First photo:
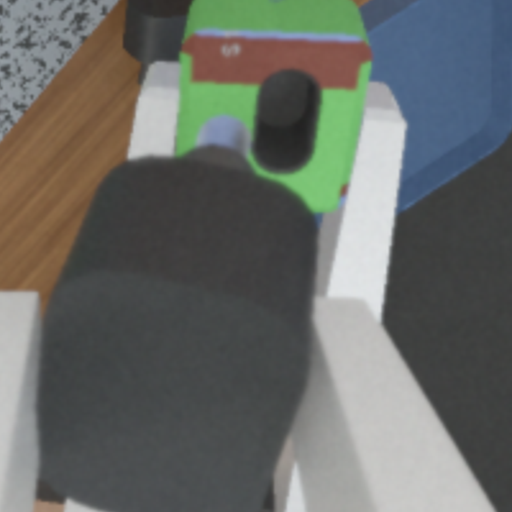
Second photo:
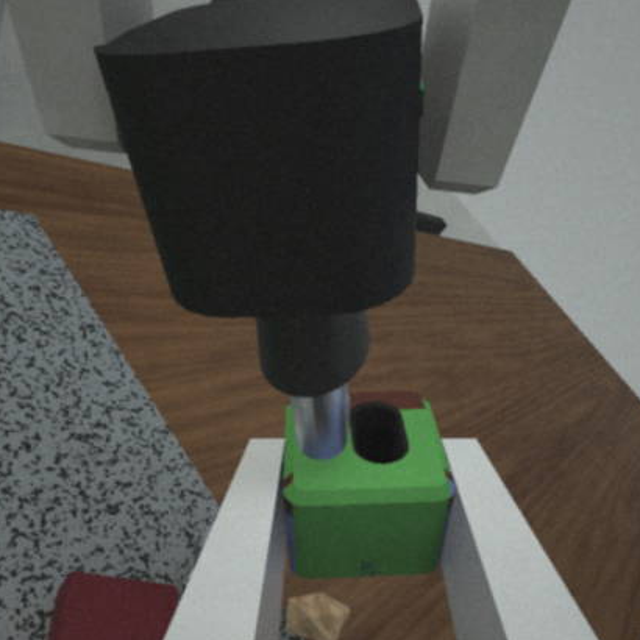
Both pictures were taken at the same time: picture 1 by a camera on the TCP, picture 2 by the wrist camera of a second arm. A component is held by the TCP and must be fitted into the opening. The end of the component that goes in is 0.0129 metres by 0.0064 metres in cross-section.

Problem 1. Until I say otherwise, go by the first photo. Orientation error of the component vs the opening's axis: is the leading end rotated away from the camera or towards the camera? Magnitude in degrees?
towards, 4°

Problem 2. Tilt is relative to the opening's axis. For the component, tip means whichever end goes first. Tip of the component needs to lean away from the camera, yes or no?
Yes

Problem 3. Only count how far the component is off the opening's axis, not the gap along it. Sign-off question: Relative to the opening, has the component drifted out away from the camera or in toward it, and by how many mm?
Out away from the camera, 2.8 mm

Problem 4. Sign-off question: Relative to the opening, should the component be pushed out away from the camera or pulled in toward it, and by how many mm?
In toward the camera, 2.8 mm

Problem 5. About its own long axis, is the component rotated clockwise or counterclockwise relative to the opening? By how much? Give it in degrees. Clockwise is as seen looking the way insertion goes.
clockwise, 7°

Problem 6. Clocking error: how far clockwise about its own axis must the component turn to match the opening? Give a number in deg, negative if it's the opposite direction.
-7

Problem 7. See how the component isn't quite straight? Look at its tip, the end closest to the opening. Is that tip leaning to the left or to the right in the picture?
Right

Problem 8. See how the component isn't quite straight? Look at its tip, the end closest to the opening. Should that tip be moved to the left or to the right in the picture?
Left

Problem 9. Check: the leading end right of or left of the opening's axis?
left

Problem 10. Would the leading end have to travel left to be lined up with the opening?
no

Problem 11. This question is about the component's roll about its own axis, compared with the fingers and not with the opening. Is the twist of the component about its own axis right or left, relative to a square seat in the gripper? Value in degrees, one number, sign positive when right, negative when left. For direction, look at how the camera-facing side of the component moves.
+6
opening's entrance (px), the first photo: (285, 124)
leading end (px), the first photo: (220, 159)
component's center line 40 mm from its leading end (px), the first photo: (165, 385)
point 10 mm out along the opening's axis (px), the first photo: (288, 160)
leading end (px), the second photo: (325, 426)
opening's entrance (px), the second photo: (377, 430)
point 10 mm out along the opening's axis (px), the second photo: (382, 371)
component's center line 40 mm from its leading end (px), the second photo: (283, 76)
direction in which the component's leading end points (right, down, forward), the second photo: [0.07, 0.72, 0.69]
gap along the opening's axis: 3.7 mm
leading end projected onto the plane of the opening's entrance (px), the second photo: (325, 447)
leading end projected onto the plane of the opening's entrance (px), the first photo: (221, 146)
